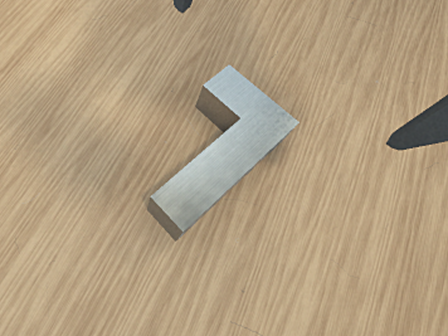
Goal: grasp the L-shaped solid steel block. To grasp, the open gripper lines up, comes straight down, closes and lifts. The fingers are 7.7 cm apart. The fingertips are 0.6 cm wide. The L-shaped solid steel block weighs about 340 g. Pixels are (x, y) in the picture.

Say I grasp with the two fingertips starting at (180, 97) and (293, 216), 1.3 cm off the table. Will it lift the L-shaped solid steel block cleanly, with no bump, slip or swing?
Yes.
